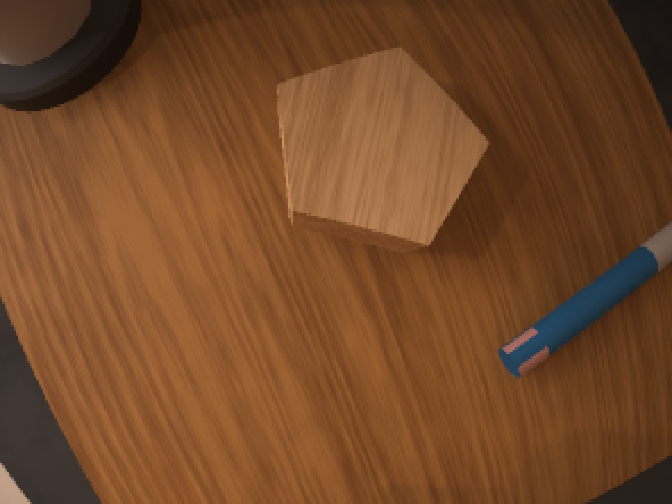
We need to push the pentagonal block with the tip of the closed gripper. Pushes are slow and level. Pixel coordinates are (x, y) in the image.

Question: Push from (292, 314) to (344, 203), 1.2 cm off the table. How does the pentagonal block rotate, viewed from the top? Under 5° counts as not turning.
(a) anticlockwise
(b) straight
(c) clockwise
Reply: b
